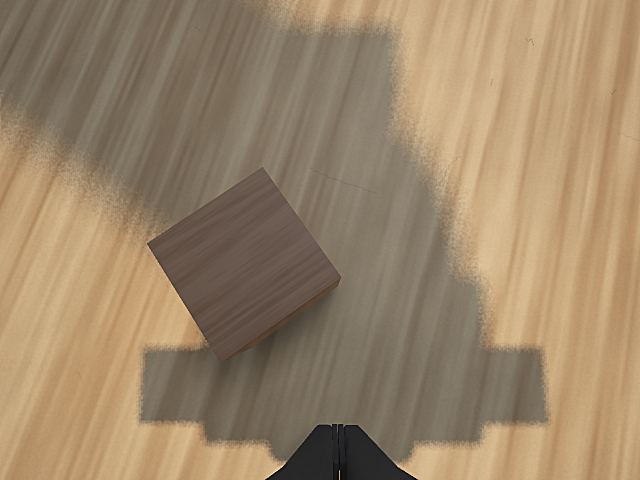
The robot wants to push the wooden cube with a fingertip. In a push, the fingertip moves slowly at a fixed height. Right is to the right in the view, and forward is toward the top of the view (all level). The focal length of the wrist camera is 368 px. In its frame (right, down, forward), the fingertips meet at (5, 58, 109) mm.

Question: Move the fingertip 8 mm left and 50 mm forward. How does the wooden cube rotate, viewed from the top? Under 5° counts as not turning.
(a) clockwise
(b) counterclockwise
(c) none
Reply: b
